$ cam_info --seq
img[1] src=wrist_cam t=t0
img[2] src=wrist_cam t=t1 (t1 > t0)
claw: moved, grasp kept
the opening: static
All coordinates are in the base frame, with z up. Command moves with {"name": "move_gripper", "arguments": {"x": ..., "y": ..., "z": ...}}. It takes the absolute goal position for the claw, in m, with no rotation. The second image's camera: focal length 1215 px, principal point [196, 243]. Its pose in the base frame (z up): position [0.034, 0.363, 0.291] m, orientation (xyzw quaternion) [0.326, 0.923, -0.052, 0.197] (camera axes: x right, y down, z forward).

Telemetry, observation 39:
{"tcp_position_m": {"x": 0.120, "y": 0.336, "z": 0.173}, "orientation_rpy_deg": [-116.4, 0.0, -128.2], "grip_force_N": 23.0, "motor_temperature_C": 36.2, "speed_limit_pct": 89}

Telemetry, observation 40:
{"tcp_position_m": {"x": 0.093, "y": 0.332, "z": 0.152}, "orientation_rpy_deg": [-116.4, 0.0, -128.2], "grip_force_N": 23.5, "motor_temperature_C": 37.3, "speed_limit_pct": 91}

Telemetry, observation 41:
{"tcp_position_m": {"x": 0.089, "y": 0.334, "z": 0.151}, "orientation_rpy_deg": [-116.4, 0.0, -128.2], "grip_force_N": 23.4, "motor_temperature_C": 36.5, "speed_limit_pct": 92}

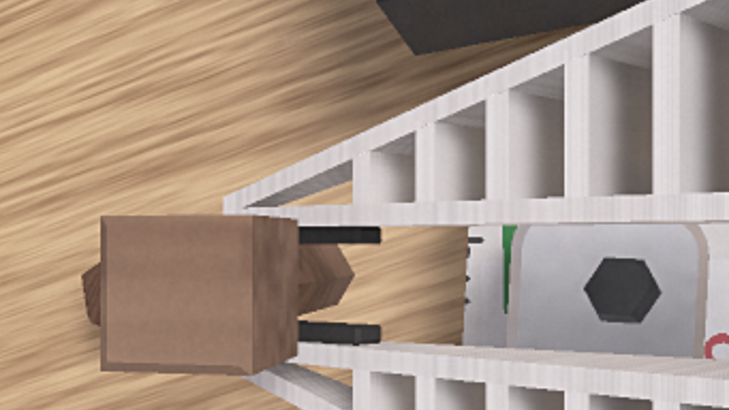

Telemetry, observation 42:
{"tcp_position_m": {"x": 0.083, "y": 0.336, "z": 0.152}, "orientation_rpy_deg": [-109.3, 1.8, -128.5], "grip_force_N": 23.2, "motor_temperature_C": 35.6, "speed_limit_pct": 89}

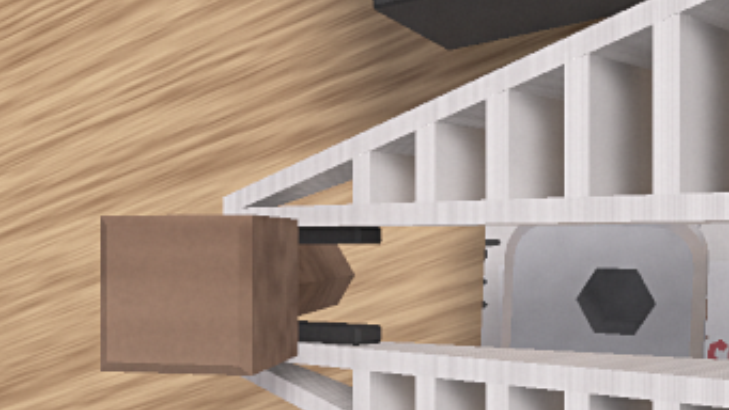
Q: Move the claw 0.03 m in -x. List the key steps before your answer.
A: Now at {"x": 0.083, "y": 0.336, "z": 0.152}
Move by {"x": -0.030, "y": 0.000, "z": 0.000}
x: 0.083 - 0.030 = 0.053
y: 0.336 + 0.000 = 0.336
z: 0.152 + 0.000 = 0.152
So: {"name": "move_gripper", "arguments": {"x": 0.053, "y": 0.336, "z": 0.152}}
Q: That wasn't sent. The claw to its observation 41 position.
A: {"name": "move_gripper", "arguments": {"x": 0.089, "y": 0.334, "z": 0.151}}
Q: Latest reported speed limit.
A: 89%
